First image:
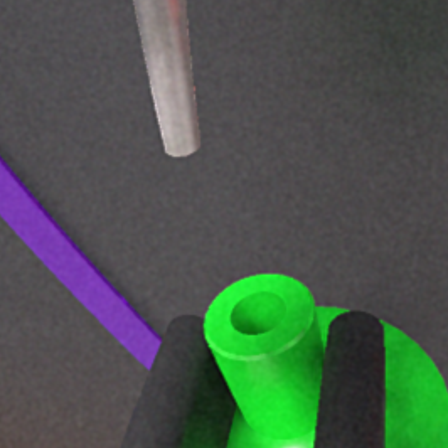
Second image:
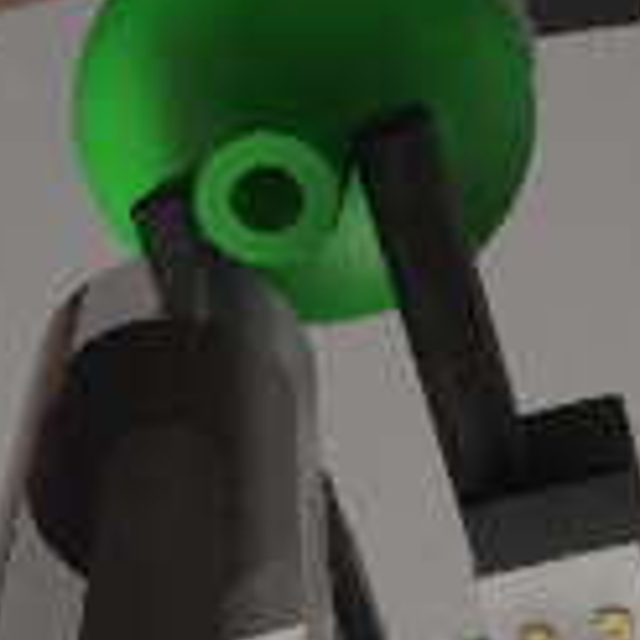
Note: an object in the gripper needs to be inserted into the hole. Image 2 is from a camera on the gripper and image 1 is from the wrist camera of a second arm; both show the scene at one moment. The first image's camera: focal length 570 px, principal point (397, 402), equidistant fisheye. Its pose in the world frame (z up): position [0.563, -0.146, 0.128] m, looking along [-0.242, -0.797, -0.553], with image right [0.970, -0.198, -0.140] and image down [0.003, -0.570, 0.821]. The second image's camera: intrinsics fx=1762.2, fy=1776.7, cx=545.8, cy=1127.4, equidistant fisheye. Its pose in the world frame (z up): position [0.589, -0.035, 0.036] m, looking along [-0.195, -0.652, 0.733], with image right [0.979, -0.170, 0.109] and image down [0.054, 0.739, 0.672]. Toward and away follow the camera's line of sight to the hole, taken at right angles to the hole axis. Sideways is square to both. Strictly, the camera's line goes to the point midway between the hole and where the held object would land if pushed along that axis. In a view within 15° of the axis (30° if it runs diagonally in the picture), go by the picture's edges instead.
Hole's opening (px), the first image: (257, 312)
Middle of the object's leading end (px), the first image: (183, 146)
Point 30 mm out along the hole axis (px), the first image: (189, 91)
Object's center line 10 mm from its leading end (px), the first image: (168, 57)
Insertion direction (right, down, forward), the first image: [0.04, 0.54, 0.84]
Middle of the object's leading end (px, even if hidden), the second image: (185, 279)
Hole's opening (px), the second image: (266, 199)
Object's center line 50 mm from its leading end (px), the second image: (155, 587)
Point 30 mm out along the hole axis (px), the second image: (217, 324)
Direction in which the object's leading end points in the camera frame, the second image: [-0.13, -0.75, 0.65]
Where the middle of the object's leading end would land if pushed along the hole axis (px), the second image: (227, 188)
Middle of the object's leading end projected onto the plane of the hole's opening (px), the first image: (236, 300)
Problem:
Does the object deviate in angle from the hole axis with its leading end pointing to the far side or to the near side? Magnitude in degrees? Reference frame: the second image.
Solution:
Far side, 3.6 degrees
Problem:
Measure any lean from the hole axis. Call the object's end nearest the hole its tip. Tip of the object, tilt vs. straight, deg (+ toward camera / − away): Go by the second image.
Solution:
-3.6°
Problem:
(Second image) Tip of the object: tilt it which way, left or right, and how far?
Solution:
6.6° to the right
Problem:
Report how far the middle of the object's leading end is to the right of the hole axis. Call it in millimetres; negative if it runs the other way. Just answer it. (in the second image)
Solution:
-3.8
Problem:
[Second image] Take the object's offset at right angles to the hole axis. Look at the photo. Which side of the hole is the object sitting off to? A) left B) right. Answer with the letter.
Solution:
A
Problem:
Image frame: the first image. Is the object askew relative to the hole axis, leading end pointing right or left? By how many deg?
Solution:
Left, 6.0 degrees
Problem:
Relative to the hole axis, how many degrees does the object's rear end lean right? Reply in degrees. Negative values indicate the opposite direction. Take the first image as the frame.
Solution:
+6.0
